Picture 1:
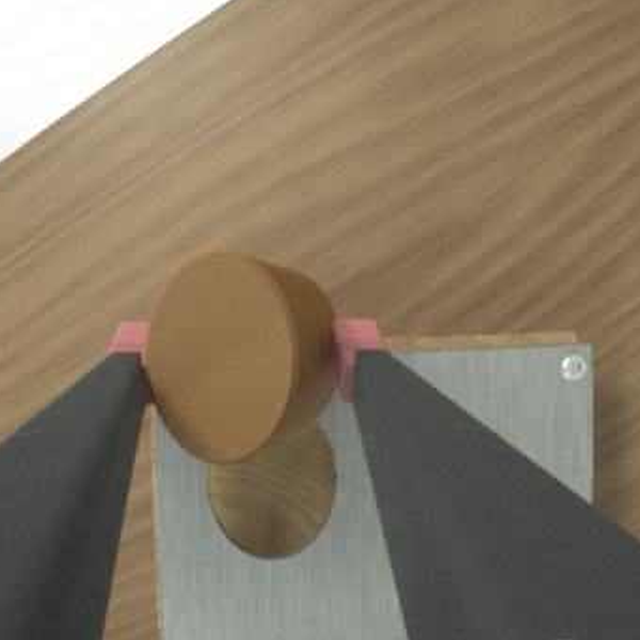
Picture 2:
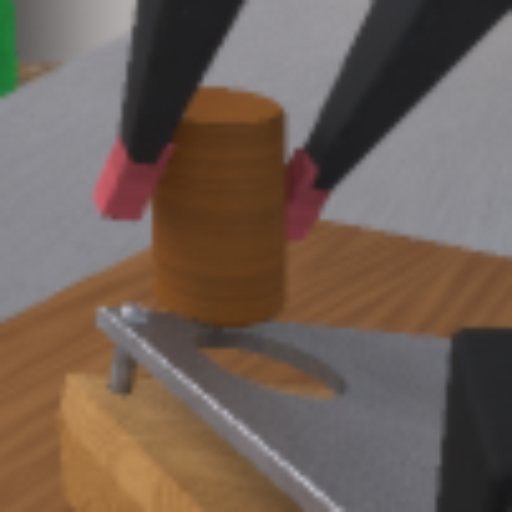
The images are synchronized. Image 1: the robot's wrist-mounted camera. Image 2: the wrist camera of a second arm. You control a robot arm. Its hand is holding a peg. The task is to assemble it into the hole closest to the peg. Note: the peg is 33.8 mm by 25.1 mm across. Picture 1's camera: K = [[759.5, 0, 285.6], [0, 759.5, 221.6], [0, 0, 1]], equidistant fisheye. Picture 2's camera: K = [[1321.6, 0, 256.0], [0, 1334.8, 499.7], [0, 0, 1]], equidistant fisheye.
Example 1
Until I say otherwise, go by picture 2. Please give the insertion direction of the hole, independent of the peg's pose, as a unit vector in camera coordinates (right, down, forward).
[-0.24, 0.90, 0.37]

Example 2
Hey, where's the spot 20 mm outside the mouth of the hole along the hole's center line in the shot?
(295, 260)

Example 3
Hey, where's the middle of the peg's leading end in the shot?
(219, 298)

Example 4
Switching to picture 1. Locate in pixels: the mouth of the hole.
(271, 479)

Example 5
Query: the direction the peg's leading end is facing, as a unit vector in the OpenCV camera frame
[0.24, 0.13, 0.96]

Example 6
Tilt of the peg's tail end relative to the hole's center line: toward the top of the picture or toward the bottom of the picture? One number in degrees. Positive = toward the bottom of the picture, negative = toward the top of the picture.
1

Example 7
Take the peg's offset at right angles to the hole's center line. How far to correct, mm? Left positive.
2.2 mm

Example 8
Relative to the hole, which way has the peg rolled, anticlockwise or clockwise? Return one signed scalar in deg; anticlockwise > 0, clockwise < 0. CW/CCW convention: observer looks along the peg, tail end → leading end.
0

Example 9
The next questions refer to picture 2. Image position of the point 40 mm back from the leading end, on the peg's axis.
(215, 109)

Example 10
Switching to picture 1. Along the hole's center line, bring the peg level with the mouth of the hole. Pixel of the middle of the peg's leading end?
(282, 350)

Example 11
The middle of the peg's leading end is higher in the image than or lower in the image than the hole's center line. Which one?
Higher

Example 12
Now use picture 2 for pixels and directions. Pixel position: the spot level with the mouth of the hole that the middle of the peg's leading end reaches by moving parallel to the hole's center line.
(215, 314)

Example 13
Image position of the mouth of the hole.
(269, 361)

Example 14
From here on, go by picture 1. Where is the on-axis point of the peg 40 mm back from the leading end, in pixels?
(220, 358)

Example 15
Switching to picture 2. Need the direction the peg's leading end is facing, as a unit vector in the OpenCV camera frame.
[0.01, 0.86, 0.51]

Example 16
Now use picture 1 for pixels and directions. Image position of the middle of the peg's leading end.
(282, 350)

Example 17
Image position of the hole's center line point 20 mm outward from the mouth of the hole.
(275, 499)

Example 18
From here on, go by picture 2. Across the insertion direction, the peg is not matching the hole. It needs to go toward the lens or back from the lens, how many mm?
Toward the lens, 24.5 mm.
